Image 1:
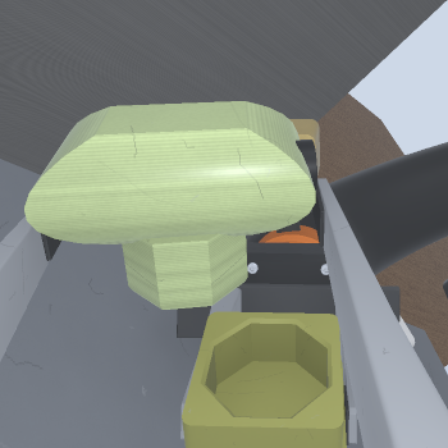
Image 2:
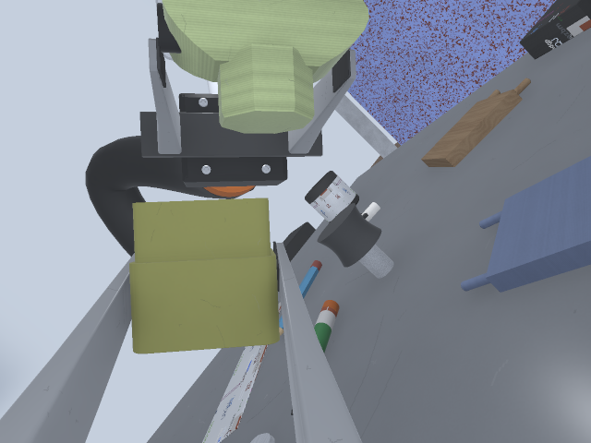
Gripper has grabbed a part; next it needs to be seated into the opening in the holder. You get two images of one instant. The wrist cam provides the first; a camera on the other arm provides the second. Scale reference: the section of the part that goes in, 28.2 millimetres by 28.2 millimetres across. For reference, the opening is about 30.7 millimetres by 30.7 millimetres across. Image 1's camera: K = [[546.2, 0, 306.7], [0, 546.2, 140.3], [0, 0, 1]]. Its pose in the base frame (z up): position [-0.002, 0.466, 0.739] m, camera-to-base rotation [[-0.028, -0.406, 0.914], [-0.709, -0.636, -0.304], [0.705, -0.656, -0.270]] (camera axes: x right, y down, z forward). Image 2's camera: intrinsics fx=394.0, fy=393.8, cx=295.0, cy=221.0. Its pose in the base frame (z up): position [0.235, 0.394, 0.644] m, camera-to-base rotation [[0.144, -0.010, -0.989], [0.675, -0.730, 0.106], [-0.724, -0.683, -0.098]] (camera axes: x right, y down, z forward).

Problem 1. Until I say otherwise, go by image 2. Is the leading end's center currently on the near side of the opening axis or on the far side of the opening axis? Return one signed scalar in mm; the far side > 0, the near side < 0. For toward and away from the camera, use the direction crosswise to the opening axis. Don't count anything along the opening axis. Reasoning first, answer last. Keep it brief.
Image 2: leading end at (266, 123), opening at (208, 203)
Image 1: leading end at (190, 271), opening at (268, 362)
Let g be the gap along the axis, d the offset away from image 2's camera, and s the offset to the right in image 2
s ≈ 19.2 mm
In image 2 it looks 24.6 mm out along the axis: 1.0 g - 0.06 d = 24.6
In image 1 it looks 22.4 mm out along the axis: 0.69 g - 0.72 d + 0.05 s = 22.4
Solving: g = 24.2 mm, d = -6.6 mm
Answer: -6.6
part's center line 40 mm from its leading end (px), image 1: (176, 124)
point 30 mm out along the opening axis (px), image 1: (265, 268)
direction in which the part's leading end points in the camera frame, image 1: [-0.01, 0.91, 0.41]
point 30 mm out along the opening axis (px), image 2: (204, 111)
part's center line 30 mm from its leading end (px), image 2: (262, 28)
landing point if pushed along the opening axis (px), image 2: (269, 200)
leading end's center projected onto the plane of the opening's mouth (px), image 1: (198, 345)
